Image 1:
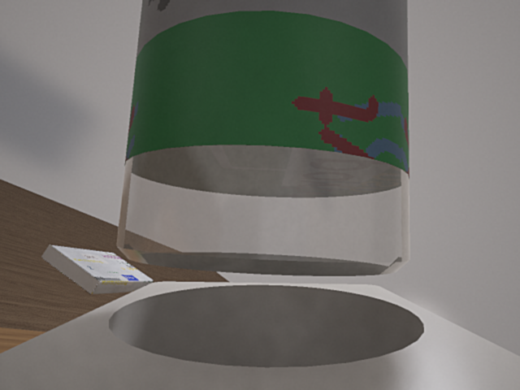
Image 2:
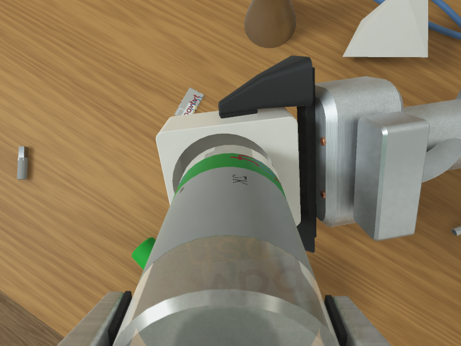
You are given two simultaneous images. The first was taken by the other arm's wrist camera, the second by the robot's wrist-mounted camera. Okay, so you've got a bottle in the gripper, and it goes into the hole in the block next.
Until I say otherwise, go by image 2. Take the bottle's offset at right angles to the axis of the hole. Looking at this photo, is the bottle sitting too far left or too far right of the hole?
It's sitting too far right.
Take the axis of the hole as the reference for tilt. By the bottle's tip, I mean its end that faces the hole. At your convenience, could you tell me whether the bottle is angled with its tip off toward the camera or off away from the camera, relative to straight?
Away
